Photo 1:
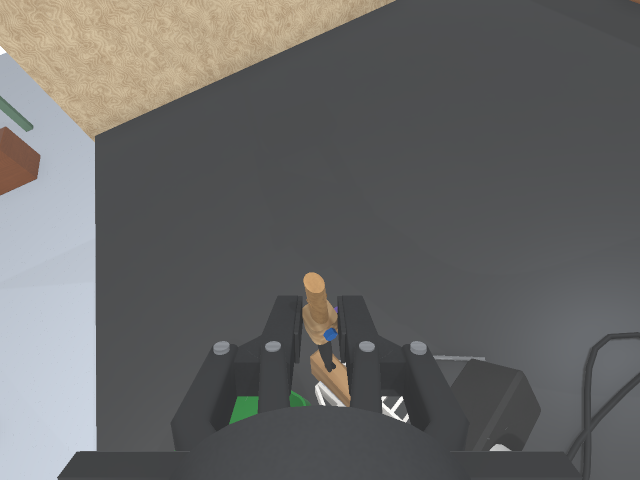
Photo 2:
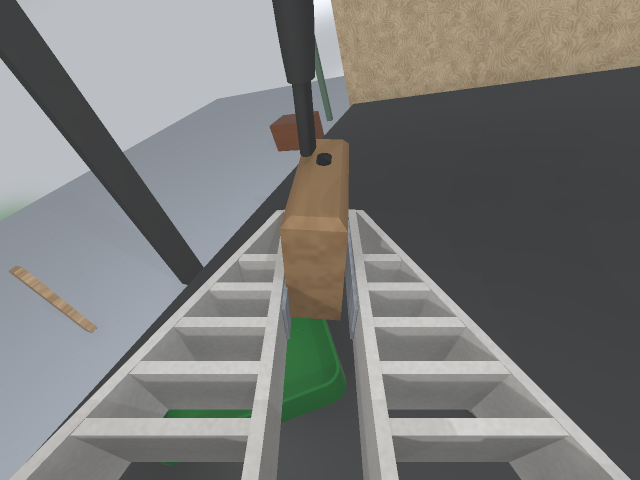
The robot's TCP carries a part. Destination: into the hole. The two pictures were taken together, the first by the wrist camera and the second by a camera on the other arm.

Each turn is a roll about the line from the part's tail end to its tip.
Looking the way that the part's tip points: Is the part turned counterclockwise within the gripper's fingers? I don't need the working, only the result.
yes
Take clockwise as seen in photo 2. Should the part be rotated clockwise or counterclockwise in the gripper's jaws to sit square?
clockwise
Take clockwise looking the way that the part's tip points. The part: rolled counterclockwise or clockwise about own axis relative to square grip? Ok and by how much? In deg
counterclockwise, 31°
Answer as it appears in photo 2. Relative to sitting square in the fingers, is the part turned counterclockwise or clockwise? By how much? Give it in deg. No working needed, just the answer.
counterclockwise, 31°
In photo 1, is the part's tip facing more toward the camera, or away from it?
away
